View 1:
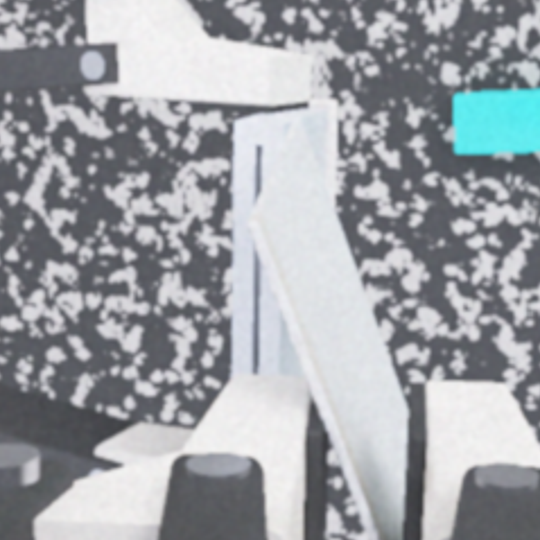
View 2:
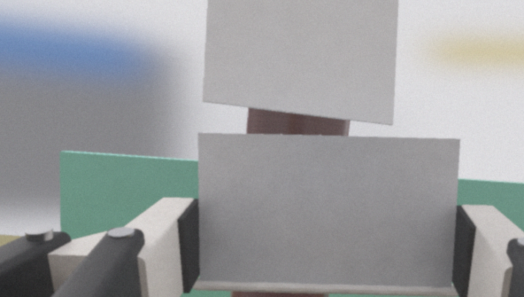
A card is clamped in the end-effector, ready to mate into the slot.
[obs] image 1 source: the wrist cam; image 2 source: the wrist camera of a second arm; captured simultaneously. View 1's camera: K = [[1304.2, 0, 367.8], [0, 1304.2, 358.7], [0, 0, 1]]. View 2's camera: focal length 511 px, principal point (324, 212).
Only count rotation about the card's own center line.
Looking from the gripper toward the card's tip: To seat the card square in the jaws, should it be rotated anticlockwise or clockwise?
clockwise
